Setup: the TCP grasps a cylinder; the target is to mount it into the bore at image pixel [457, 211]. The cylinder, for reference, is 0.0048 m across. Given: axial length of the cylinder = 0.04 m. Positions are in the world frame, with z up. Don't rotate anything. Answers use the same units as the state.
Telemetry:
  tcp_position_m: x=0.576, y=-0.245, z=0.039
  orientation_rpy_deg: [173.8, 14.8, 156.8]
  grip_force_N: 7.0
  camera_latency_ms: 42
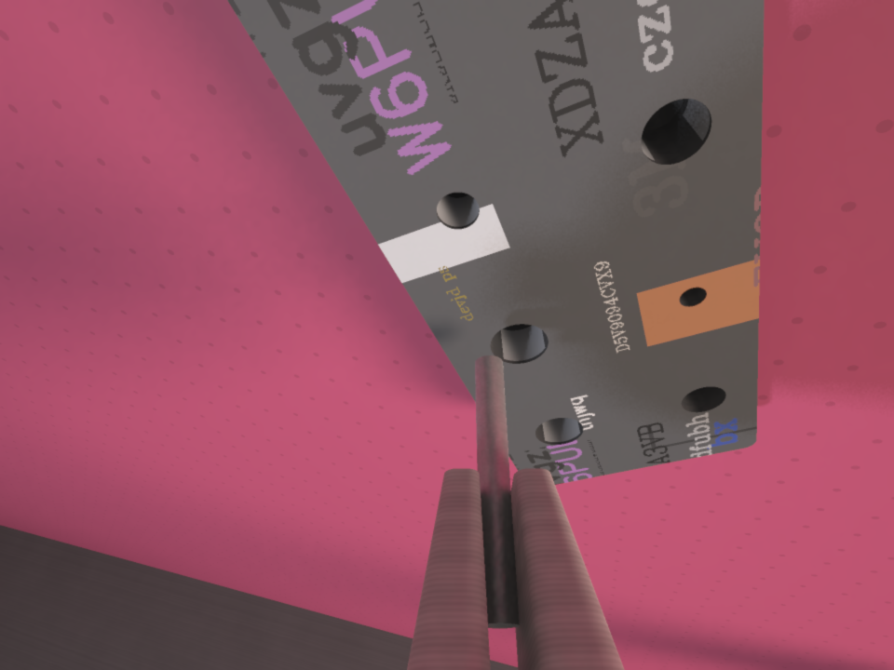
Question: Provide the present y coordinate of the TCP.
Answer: -0.245 m
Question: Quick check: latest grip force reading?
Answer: 7.0 N
